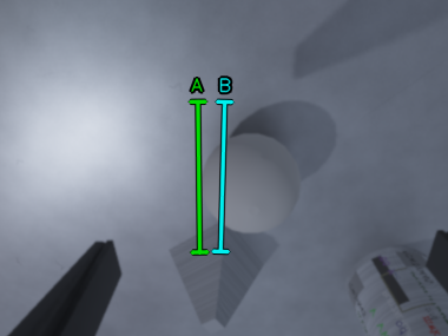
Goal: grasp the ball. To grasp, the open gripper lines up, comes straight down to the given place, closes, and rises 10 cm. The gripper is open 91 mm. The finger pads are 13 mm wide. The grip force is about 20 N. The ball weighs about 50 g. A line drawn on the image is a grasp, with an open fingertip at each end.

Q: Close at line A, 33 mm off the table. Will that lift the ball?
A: No
